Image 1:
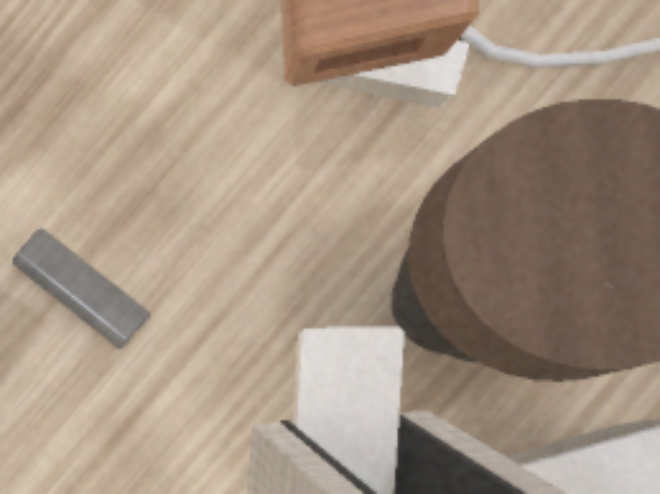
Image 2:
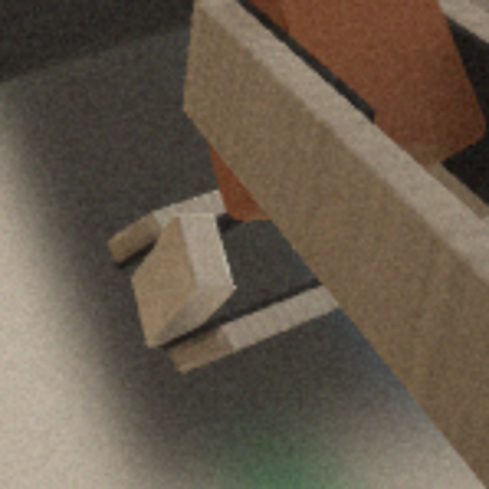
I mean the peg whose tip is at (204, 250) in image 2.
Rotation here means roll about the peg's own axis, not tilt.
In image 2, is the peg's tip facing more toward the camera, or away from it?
toward

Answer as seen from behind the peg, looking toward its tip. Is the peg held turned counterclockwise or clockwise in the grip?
counterclockwise

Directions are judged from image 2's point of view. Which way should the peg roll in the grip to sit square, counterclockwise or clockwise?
counterclockwise

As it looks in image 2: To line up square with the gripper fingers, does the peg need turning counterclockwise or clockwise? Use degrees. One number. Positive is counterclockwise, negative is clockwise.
19

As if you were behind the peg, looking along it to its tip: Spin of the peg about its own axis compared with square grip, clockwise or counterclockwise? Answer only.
counterclockwise
